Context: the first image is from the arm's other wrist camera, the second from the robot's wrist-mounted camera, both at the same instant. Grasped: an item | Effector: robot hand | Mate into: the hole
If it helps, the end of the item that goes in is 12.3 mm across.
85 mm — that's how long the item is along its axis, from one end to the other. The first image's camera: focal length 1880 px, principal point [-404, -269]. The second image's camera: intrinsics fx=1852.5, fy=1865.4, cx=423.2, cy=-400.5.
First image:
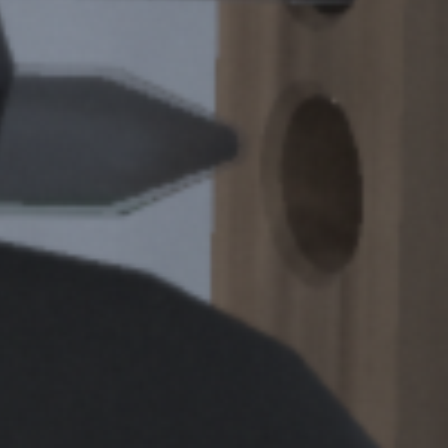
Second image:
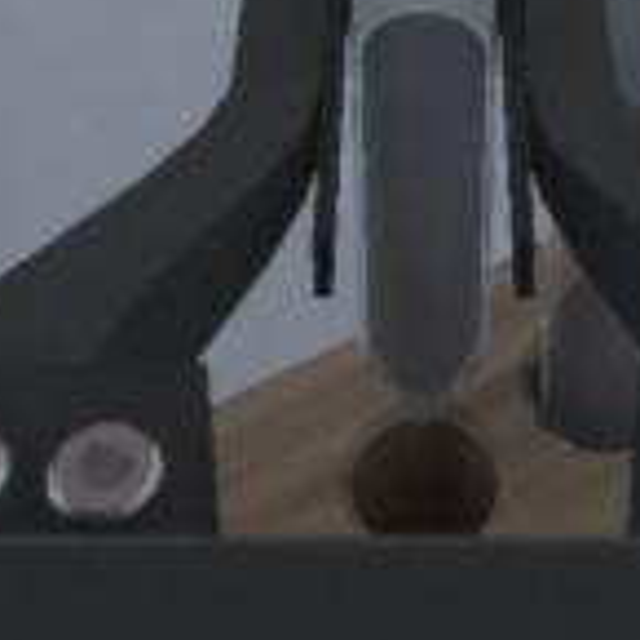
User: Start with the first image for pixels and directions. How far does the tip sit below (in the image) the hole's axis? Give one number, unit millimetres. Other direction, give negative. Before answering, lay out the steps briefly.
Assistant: Tip at [240, 143], hole at [308, 182]
Gap along the axis ≈ 3.9 mm
Pushed straight in, it lands at [284, 144]
Its miss has a component of 37.4 px toward the top of the picture
Scale that way ≈ 12.5 px/mm
Offset = 37.4 / 12.5 = 3.0 mm
So: -3.0

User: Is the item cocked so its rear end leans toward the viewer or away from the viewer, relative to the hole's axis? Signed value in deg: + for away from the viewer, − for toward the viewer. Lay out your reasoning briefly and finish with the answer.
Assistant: Tip at [240, 143]
10 mm back along its center line: [125, 141]
If it were straight, that would be at [125, 141]
The difference has a component of 0.0 px toward the viewer
At about 4.94 px/mm, that's 0.0 / 4.94 = 0.0 mm
Its rear end leans asin(0.0 / 10) = 0° that way
So: 0

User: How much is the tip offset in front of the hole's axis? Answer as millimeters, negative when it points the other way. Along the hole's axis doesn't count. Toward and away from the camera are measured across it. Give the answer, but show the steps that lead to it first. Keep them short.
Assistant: The first image: tip at [240, 143], hole at [308, 182]
The second image: tip at [423, 407], hole at [424, 477]
Let g be the gap along the axis, d the offset away from the first image's camera, and s the offset downward in the first image
s ≈ -3.0 mm
In the first image it looks 5.1 mm out along the axis: 0.88 g + 0.47 d = 5.1
In the second image it looks -0.1 mm across the axis (right is positive): -0.64 d - 0.77 s = -0.1
Solving: g = 3.8 mm, d = 3.8 mm
So: -3.8

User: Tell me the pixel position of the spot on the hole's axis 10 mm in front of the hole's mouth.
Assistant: [191, 180]

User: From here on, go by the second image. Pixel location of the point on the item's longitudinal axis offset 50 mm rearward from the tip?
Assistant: [423, 31]

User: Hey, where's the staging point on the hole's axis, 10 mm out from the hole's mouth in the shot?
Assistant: [424, 413]

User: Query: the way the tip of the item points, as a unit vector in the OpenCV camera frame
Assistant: [0.00, 0.84, 0.54]

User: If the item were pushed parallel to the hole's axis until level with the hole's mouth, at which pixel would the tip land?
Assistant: [423, 431]

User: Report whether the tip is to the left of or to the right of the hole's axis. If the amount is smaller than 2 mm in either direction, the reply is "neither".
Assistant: neither

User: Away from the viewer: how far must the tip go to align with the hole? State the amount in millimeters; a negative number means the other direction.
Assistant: -4.7

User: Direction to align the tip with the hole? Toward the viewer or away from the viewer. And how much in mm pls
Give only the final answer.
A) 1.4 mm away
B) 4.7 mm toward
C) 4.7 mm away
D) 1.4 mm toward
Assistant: B
